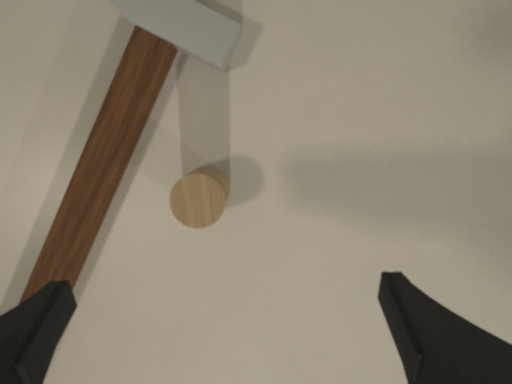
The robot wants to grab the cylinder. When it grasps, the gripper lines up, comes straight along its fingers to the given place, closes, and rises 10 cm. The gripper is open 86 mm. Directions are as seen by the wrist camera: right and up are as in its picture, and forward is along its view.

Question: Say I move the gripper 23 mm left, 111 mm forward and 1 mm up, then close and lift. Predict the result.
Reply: The fingers miss it, and close on air.

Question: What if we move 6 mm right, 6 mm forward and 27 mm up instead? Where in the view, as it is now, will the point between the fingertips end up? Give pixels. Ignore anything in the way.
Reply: (247, 192)

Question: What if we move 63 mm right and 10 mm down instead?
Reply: (450, 323)

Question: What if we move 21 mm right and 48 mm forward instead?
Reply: (287, 259)

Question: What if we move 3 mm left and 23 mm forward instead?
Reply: (223, 272)
